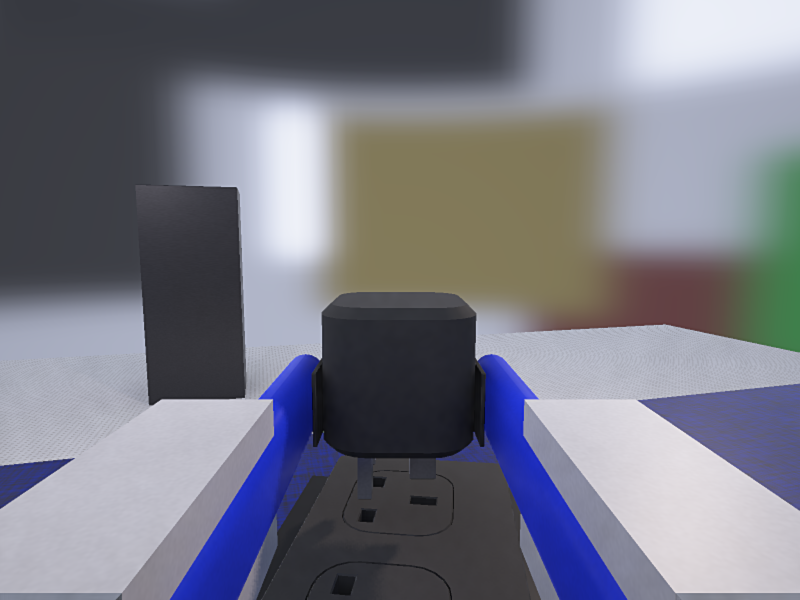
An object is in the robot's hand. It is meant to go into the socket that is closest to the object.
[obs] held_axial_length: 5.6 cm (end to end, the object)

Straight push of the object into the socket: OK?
No. Roll the object 7° clockwise, as seen from its top. Shift the object 1 mm right and 11 mm to the far side. Then push it straight in.
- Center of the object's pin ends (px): (398, 477)
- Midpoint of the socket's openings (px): (400, 499)
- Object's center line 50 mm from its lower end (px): (398, 317)
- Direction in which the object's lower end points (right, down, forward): [0.00, 0.99, 0.12]
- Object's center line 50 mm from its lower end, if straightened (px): (398, 318)
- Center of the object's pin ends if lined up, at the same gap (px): (400, 461)
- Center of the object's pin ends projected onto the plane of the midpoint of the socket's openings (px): (398, 516)
